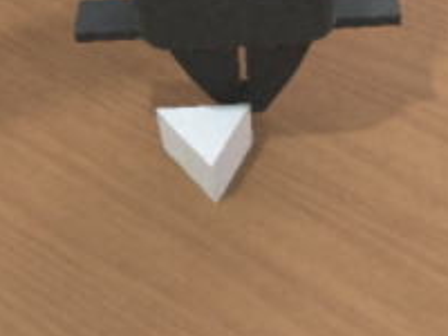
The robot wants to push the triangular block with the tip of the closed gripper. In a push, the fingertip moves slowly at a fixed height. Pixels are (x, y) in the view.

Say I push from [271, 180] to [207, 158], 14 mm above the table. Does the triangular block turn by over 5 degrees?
Yes

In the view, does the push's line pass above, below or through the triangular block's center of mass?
Below it

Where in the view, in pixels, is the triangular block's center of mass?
[208, 145]

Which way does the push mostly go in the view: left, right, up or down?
left
